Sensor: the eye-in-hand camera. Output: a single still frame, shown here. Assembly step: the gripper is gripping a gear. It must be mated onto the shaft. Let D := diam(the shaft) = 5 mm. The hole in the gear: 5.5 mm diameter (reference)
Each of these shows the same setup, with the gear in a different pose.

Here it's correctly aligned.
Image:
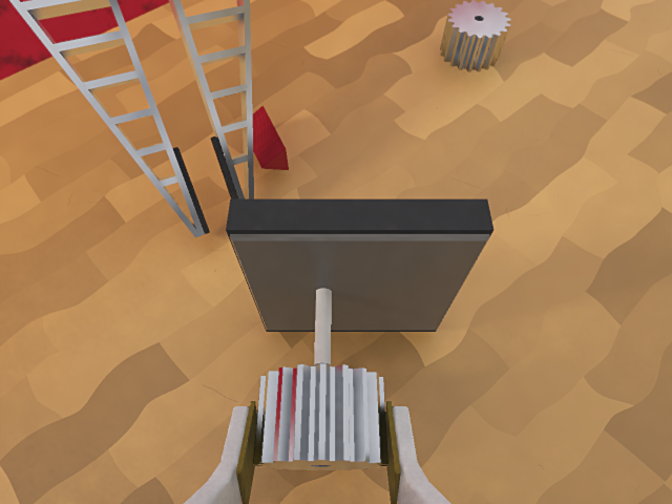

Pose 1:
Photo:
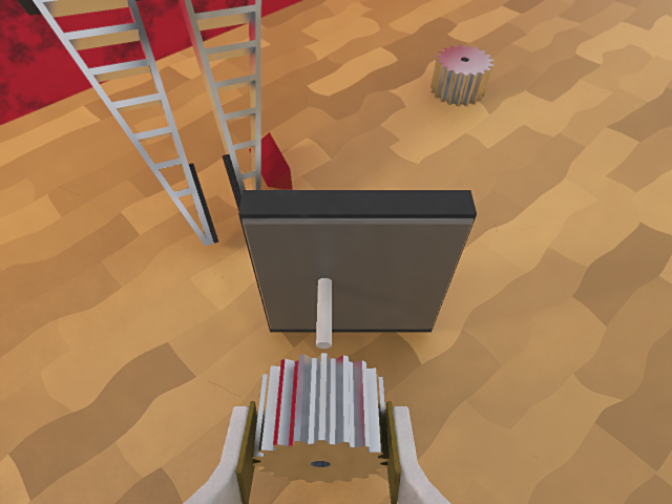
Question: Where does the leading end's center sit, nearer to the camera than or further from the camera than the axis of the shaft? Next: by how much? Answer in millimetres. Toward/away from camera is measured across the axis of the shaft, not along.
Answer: 2.9 mm nearer
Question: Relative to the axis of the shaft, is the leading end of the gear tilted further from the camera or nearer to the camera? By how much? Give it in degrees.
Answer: 5° further
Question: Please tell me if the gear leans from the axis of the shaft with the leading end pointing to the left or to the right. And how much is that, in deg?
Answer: 0°
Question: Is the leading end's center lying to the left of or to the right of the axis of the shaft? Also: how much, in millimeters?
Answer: 0.1 mm left
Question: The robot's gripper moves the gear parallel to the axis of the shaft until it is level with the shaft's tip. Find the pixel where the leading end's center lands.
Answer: [323, 341]
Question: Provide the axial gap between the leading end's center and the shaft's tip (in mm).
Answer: 13.7

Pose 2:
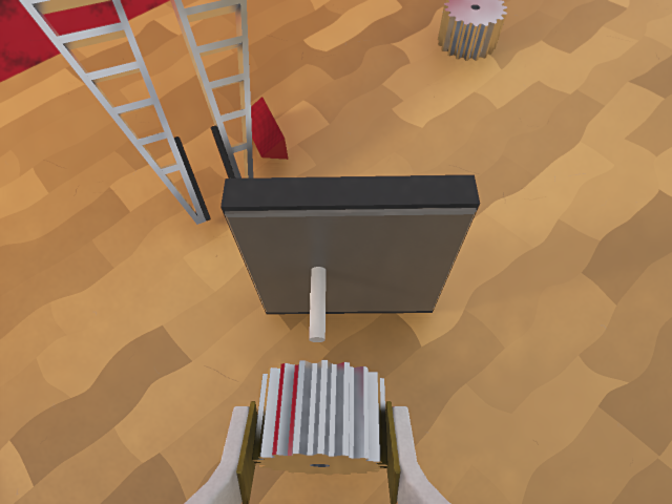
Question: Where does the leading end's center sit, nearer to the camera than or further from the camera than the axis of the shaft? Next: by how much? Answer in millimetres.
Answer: 0.4 mm further
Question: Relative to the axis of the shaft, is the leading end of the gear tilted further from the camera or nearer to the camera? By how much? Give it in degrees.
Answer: 4° further
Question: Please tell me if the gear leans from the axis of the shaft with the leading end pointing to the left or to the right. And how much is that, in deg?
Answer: 2° right
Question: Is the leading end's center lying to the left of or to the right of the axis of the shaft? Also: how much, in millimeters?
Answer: 2.2 mm right
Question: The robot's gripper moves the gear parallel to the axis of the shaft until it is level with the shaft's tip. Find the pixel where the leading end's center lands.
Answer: [324, 340]
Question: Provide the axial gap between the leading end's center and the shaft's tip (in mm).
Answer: 12.8

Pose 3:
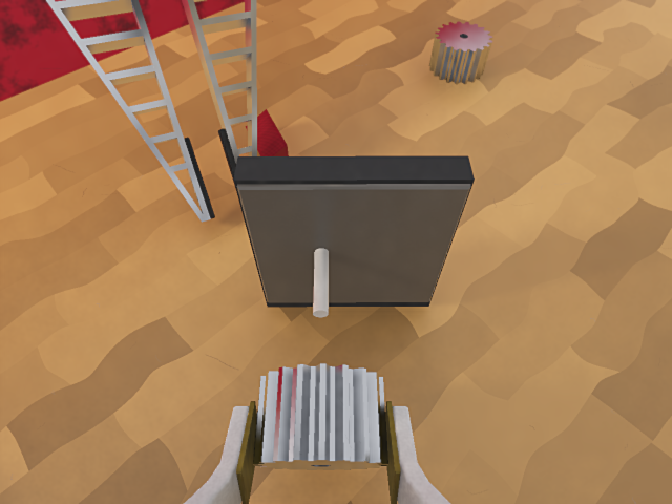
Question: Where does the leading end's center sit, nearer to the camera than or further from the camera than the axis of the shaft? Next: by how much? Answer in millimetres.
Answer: 0.9 mm further
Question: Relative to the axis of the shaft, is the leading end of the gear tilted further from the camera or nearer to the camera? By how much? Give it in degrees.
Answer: 5° nearer
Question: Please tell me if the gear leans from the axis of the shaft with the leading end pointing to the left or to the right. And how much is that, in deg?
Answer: 0°
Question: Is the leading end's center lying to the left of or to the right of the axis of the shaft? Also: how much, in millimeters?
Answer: 0.9 mm right
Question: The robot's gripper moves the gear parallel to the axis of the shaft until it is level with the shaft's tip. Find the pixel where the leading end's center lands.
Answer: [323, 315]
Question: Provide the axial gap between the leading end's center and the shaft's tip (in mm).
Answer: 21.7

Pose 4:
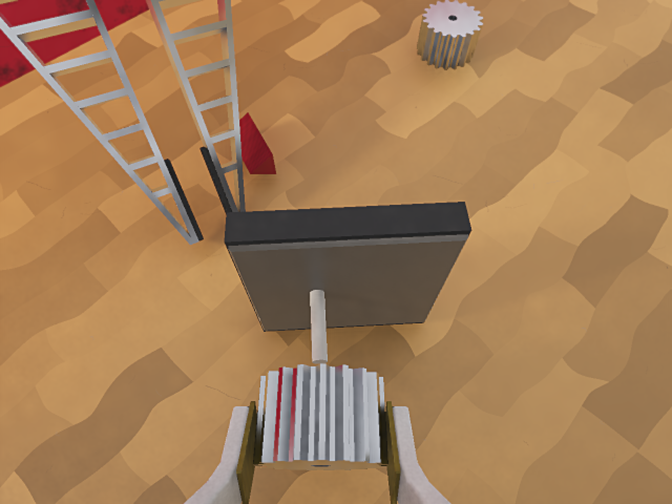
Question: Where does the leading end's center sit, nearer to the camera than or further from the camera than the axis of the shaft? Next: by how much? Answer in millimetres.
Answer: 9.5 mm nearer
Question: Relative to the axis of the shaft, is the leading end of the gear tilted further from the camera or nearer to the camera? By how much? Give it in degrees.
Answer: 1° further
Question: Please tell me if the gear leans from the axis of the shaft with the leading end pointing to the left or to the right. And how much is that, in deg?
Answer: 3° right
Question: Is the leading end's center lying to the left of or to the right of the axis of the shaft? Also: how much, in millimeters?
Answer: 0.5 mm right
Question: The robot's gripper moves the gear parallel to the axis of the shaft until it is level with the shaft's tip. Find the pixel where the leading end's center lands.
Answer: [321, 353]
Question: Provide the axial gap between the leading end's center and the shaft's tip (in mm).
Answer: 8.3

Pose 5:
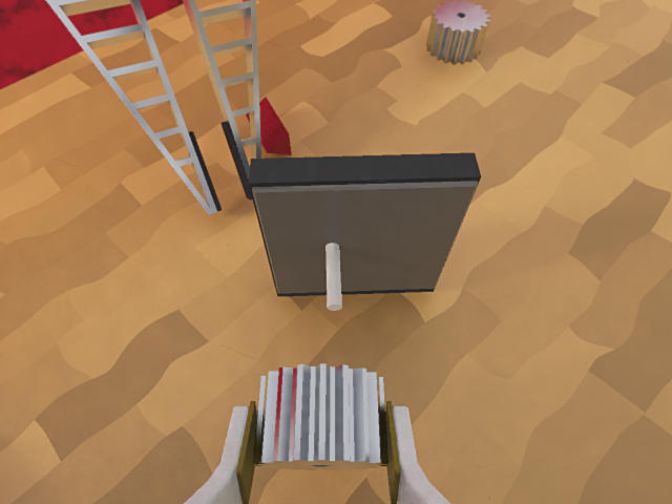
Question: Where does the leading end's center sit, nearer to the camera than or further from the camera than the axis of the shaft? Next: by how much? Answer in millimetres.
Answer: 5.5 mm nearer
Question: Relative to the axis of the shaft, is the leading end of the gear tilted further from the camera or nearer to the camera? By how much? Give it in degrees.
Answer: 2° nearer
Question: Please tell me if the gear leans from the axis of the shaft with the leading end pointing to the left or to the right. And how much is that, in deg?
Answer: 2° right
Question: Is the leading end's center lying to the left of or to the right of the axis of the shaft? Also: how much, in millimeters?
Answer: 4.6 mm left
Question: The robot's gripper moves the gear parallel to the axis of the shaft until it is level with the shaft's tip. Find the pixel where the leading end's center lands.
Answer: [320, 300]
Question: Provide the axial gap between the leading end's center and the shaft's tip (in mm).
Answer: 26.2

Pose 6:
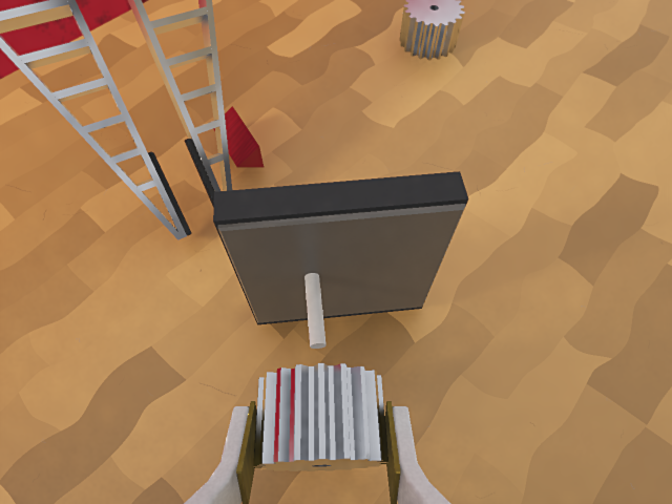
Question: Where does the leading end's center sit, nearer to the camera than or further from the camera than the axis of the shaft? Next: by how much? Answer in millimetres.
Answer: 1.2 mm nearer
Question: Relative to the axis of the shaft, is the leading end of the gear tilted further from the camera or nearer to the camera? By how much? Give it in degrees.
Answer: 0°
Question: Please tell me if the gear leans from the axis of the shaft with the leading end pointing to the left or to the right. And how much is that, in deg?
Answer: 4° right
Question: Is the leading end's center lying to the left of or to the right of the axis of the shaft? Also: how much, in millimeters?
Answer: 0.2 mm left
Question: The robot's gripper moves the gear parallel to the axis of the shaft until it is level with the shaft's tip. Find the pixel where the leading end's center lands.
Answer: [317, 344]
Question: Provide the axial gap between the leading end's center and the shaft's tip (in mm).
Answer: 11.2

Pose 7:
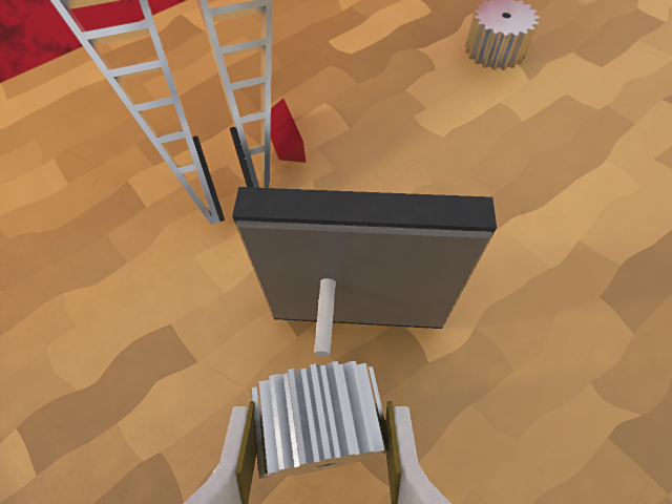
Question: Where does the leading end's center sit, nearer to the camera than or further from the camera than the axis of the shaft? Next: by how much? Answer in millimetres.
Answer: 0.9 mm nearer
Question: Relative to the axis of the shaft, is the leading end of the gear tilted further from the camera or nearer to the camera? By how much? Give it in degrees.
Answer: 1° further
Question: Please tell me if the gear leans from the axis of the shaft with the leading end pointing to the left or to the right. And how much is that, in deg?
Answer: 14° left
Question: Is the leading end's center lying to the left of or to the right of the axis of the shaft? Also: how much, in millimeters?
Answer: 1.9 mm left
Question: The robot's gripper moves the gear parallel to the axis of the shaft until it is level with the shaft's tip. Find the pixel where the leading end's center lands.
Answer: [315, 352]
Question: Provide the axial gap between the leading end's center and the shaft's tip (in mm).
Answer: 8.8
